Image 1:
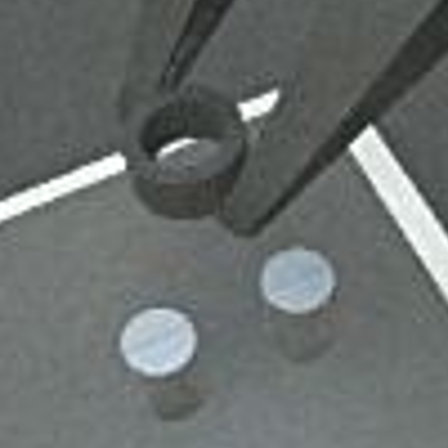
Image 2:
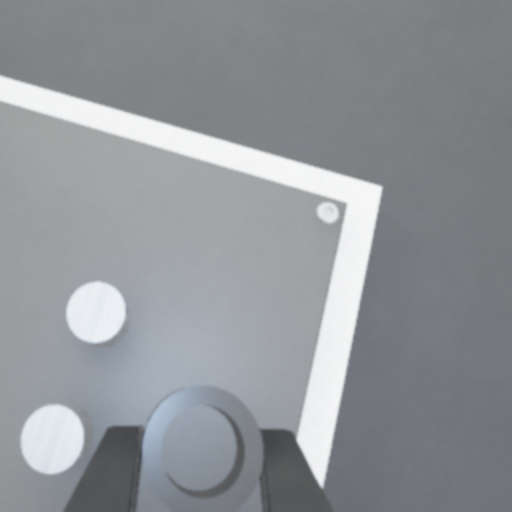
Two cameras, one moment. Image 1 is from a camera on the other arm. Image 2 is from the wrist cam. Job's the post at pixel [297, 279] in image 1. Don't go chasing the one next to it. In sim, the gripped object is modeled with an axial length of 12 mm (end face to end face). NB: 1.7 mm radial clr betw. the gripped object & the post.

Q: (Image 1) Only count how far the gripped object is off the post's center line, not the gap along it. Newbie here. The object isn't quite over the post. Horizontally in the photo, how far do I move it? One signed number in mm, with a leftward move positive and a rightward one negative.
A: -18 mm

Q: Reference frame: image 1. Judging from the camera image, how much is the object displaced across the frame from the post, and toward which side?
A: 18 mm toward the left

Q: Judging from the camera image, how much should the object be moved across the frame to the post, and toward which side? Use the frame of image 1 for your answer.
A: 18 mm toward the right

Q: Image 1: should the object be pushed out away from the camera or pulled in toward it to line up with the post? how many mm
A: pulled in toward the camera, 28 mm

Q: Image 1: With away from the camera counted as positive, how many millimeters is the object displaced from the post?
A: 28 mm

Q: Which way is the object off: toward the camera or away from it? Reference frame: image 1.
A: Away from the camera, 28 mm.
